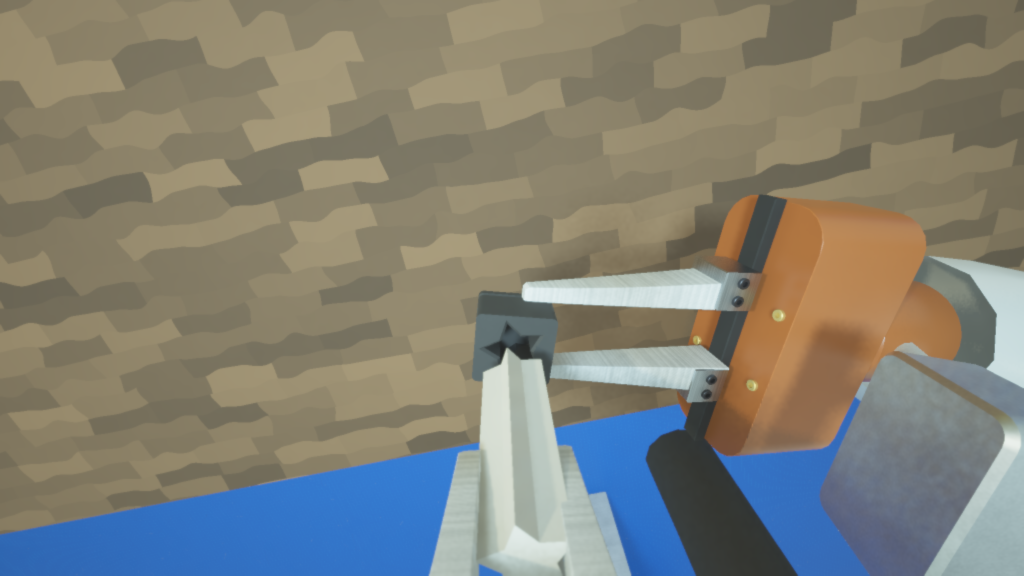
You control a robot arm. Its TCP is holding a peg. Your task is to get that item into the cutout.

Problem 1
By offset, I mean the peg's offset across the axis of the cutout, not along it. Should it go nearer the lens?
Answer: Yes

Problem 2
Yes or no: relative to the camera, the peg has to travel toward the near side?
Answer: Yes
